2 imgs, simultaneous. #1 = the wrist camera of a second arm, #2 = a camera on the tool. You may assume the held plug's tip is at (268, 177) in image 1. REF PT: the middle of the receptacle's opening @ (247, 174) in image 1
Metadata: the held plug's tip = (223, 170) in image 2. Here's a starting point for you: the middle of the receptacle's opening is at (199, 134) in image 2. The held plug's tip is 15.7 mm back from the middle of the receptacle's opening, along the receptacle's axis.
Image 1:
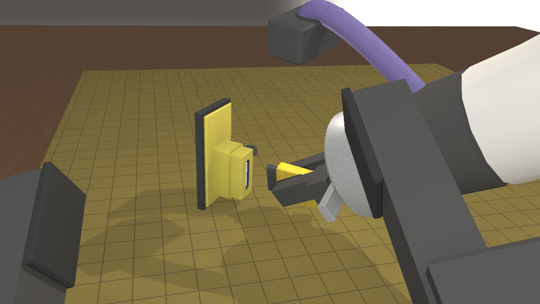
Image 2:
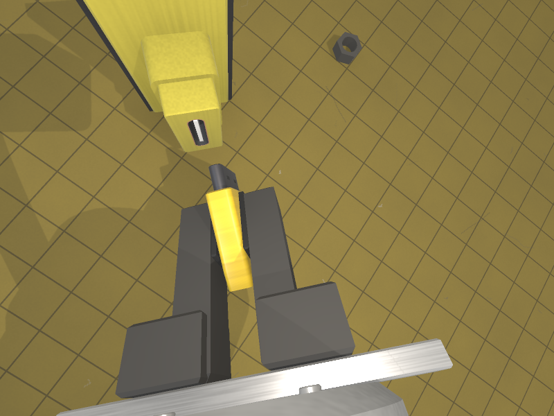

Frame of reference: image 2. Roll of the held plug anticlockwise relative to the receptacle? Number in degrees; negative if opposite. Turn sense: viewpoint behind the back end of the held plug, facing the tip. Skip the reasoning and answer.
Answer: 14
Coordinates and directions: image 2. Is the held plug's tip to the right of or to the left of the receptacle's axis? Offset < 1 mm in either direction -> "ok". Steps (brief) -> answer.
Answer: Tip at (223, 170), receptacle at (199, 134)
Gap along the axis ≈ 15.7 mm
Pushed straight in, it lands at (214, 132)
Its miss has a component of 15.0 px to the right
Scale that way ≈ 2.59 px/mm
Offset = 15.0 / 2.59 = 5.8 mm
So: Right
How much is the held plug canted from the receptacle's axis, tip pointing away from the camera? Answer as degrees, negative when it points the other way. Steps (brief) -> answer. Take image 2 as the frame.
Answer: If it were straight, the held plug would be seen about 77° from end-on
It's seen about 78° from end-on
Its back end leans 78 - 77 = 1° further from the camera, so its tip points nearer to the camera
So: -1
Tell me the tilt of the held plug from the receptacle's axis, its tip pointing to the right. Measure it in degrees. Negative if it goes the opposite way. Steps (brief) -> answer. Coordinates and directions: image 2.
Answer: Tip at (223, 170)
30 mm back along its center line: (240, 244)
If it were straight, that would be at (240, 245)
The difference has a component of 0.3 px to the right
At about 2.6 px/mm, that's 0.3 / 2.6 = 0.1 mm
Its back end leans asin(0.1 / 30) = 0° that way
So: 0
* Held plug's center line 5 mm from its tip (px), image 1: (274, 178)
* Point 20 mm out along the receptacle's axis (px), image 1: (270, 181)
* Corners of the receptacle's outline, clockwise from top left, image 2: (186, 121), (203, 118), (209, 144), (196, 146)
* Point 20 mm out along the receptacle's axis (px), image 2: (210, 183)
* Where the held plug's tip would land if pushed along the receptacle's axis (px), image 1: (250, 172)
